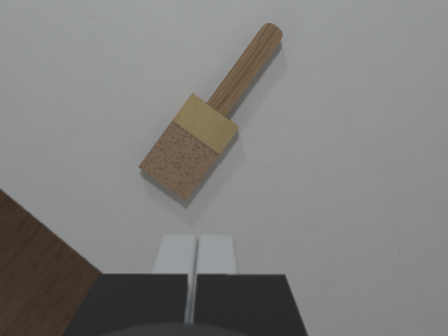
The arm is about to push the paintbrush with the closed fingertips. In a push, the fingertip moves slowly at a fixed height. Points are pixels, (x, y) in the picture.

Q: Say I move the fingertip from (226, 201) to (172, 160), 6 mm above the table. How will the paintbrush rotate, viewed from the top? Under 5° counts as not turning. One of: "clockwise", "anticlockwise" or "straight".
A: clockwise
